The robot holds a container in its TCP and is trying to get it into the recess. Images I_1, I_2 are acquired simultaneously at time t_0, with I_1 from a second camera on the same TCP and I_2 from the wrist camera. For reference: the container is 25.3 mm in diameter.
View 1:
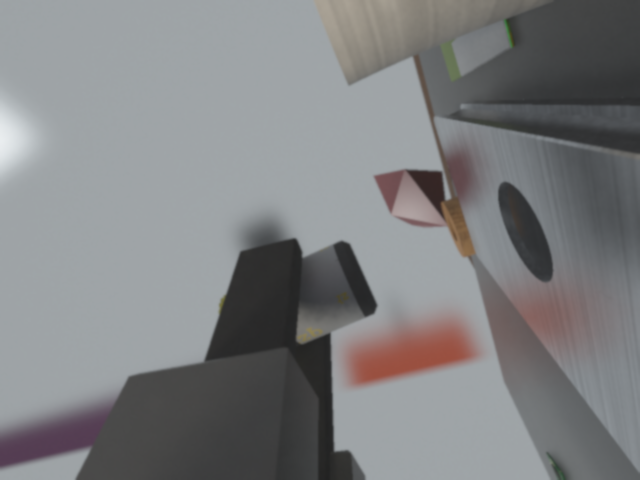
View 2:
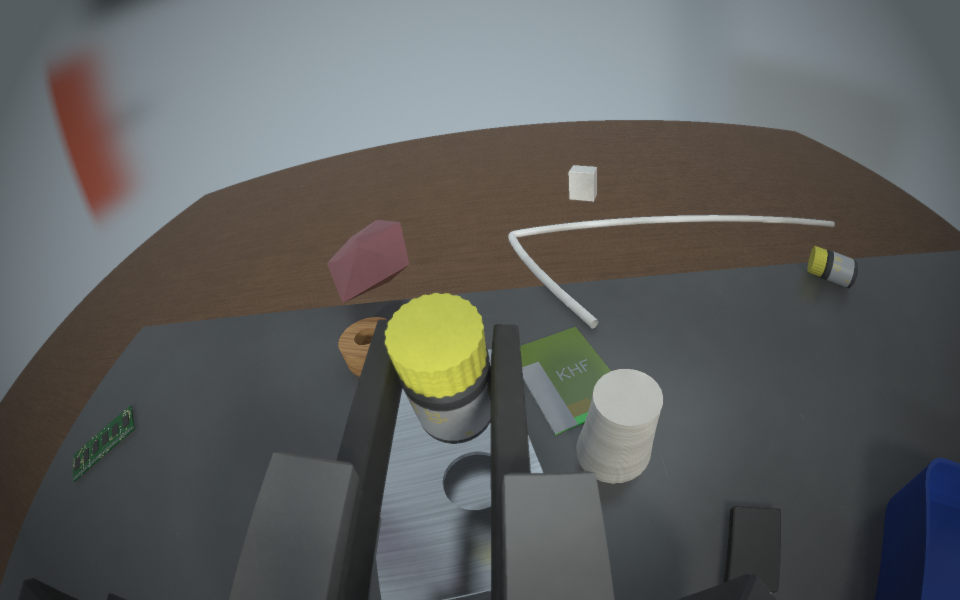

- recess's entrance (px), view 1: (522, 231)
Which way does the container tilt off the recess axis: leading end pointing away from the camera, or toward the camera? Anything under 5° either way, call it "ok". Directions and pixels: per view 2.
away
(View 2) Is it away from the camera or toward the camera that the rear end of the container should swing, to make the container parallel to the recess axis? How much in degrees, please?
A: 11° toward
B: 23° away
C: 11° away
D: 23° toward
C
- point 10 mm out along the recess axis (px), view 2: (472, 469)
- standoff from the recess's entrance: 4.43 cm
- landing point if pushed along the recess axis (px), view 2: (475, 470)
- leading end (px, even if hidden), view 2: (456, 410)
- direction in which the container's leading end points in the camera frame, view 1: [0.91, -0.41, -0.11]
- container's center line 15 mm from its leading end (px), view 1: (320, 292)
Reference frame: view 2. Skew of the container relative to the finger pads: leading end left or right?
right
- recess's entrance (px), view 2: (475, 479)
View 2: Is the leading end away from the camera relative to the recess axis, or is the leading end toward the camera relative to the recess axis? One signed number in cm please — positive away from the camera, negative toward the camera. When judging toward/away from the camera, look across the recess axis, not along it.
0.46
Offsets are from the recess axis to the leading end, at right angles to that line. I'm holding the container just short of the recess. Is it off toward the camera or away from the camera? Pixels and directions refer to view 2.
It's off away from the camera.
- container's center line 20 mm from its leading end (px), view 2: (447, 381)
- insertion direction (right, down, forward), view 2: [0.13, 0.79, 0.60]
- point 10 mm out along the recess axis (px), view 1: (482, 244)
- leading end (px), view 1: (363, 273)
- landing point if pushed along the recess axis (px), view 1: (513, 222)
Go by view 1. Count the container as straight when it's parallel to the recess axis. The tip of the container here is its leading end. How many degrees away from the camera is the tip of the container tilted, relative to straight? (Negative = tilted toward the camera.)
10°
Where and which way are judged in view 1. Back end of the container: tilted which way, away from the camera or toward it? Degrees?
Toward the camera, 10°
